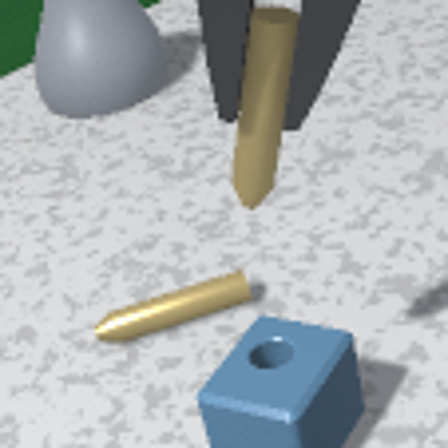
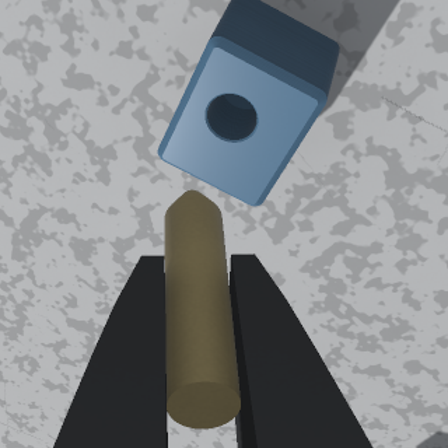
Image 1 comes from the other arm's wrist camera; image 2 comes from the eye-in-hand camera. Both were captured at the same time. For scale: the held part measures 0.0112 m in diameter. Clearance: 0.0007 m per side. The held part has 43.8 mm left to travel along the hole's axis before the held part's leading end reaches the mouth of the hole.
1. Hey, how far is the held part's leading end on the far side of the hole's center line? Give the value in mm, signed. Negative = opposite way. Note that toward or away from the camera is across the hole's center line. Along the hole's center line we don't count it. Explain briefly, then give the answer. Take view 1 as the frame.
View 1: tip at (250, 204), hole at (271, 353)
View 2: tip at (192, 199), hole at (231, 118)
Let g be the gap along the axis, d the offset away from view 1's camera, and s the offset to the right in view 1
s ≈ 2.3 mm
In view 1 it looks 38.2 mm out along the axis: 0.79 g + 0.61 d = 38.2
In view 2 it looks 17.4 mm out along the axis: 0.52 g - 0.74 d - 0.43 s = 17.4
Solving: g = 43.8 mm, d = 5.9 mm
=> 5.9
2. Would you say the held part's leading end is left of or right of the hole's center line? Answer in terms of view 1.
right
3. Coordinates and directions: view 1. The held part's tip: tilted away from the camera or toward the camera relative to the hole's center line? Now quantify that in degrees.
4° away
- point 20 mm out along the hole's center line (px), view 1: (259, 294)
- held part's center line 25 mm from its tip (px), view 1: (261, 118)
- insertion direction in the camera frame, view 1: [0.12, 0.77, 0.63]
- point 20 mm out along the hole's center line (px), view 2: (213, 161)
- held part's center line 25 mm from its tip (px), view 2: (196, 282)
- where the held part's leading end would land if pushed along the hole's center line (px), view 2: (237, 95)
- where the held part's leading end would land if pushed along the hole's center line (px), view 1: (277, 338)
